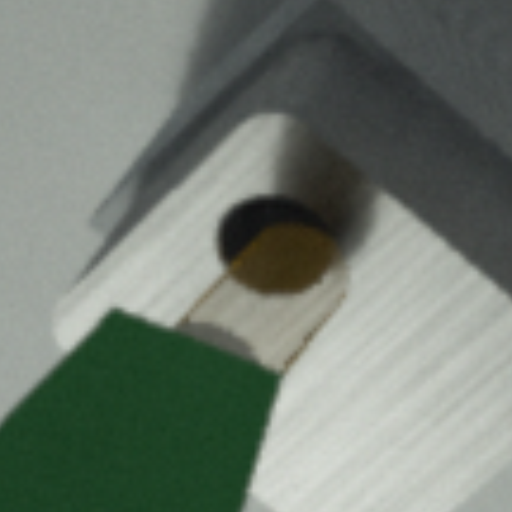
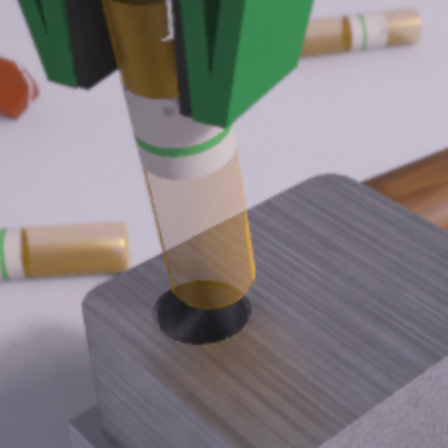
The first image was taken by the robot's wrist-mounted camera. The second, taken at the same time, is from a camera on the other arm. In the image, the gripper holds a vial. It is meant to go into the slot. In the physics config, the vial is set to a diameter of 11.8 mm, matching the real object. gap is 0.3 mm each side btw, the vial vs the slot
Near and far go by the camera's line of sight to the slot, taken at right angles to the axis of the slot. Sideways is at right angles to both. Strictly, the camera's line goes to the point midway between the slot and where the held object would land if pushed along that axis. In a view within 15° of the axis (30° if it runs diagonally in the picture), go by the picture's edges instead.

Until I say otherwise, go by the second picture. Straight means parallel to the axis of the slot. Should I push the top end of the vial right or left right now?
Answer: Right
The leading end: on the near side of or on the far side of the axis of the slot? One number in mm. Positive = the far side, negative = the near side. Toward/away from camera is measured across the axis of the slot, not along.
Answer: +3
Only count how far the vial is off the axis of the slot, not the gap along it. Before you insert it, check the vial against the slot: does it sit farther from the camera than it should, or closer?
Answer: Farther
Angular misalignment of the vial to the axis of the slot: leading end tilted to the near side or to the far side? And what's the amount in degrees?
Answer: 7 degrees to the far side
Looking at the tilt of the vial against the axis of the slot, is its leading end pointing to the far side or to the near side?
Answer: far side
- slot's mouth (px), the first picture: (274, 246)
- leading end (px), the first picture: (302, 268)
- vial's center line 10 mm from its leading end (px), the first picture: (264, 311)
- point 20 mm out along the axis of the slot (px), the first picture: (220, 347)
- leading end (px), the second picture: (213, 280)
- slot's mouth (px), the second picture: (201, 311)
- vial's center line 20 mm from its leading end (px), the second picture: (191, 169)
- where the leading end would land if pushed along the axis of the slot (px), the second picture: (214, 294)
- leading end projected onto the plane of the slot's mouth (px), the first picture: (307, 257)
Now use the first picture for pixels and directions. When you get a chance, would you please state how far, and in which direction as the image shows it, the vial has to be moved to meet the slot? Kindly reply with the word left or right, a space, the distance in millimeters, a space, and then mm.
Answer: left 4 mm
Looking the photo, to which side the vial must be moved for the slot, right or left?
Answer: Left
